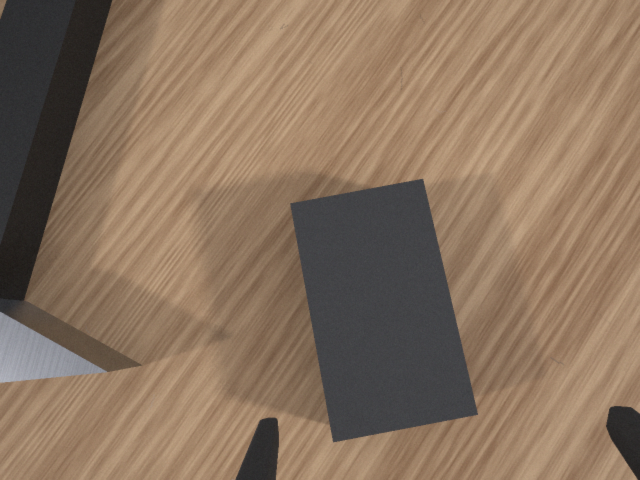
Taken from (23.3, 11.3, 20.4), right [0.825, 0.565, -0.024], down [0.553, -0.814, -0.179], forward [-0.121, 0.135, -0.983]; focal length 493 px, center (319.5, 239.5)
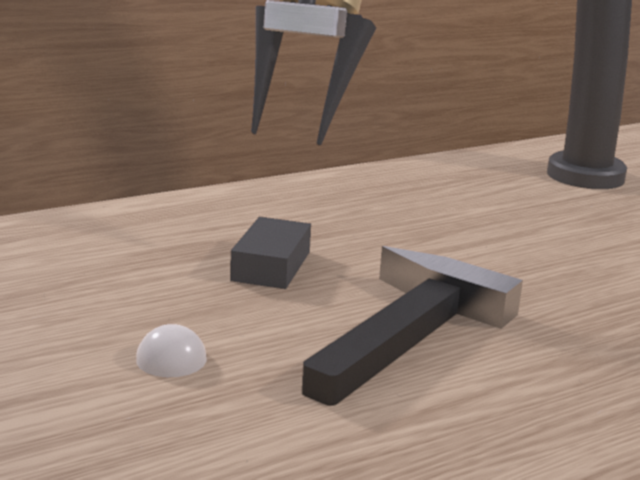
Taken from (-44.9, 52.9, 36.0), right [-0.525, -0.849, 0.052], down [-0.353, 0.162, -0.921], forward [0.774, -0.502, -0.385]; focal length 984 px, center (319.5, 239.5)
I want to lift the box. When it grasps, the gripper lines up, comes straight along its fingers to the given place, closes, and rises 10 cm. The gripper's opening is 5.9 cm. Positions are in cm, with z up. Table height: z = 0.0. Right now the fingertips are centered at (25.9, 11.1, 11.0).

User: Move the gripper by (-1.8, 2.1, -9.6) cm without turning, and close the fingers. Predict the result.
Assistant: It's held firmly, and lifts cleanly.

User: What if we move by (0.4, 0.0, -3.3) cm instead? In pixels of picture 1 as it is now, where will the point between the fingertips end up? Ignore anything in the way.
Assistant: (424, 406)

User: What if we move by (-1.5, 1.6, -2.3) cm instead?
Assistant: (400, 305)

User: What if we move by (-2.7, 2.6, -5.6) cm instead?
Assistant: (371, 264)

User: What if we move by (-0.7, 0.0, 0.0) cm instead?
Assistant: (407, 398)

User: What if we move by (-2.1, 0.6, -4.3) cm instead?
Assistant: (354, 329)
